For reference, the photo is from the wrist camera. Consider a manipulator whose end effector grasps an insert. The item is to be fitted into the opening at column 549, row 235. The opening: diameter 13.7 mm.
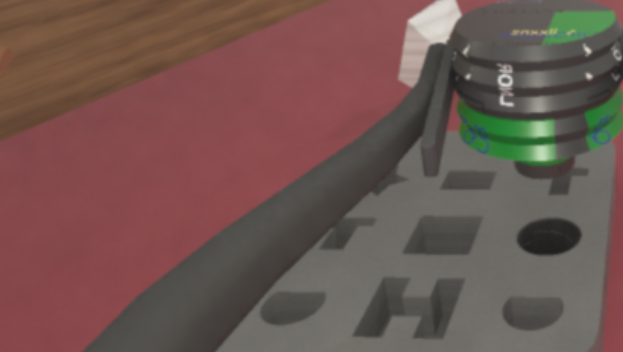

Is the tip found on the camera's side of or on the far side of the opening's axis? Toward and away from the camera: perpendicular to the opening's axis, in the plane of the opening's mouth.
Camera's side

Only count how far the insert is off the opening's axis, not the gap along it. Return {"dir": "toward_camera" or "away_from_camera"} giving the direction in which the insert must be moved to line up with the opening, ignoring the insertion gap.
{"dir": "away_from_camera"}

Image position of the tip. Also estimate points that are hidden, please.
[544, 164]

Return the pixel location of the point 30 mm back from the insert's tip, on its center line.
[535, 19]

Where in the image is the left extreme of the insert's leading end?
[515, 166]

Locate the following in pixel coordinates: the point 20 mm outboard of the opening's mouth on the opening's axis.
[543, 155]

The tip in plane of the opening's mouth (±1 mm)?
No

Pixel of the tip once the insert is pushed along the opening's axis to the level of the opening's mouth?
[551, 267]

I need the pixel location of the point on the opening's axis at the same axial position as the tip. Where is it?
[542, 138]
